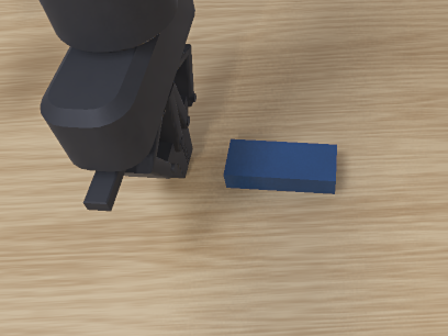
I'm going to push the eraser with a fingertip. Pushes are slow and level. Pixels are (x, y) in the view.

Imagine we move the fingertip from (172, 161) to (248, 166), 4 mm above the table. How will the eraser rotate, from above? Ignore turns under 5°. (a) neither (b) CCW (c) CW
a
